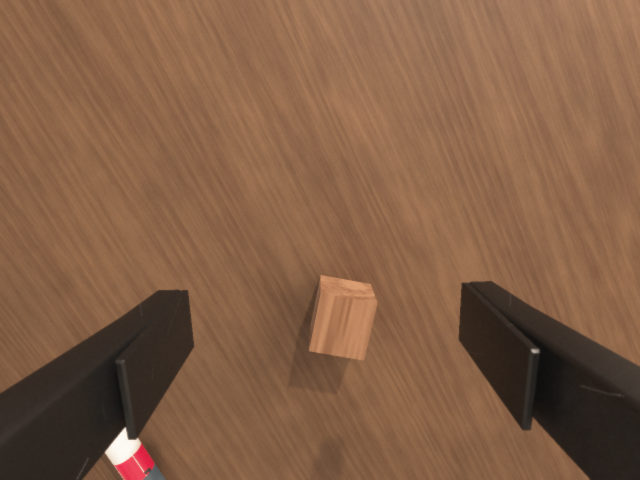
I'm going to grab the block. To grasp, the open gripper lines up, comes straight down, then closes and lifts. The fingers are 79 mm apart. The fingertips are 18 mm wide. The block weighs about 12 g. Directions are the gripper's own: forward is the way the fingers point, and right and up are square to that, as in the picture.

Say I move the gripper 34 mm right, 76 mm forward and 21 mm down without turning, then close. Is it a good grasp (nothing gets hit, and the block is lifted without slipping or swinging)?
No.

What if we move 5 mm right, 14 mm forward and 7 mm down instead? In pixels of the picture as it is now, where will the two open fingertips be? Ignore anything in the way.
(223, 320) and (460, 314)

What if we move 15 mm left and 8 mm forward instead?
(153, 308) and (404, 302)

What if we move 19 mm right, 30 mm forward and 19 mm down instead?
(271, 330) and (480, 324)

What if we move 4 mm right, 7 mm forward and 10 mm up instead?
(208, 277) and (466, 269)

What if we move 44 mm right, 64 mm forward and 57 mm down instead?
(335, 370) and (499, 366)

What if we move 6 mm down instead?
(193, 336) and (458, 329)
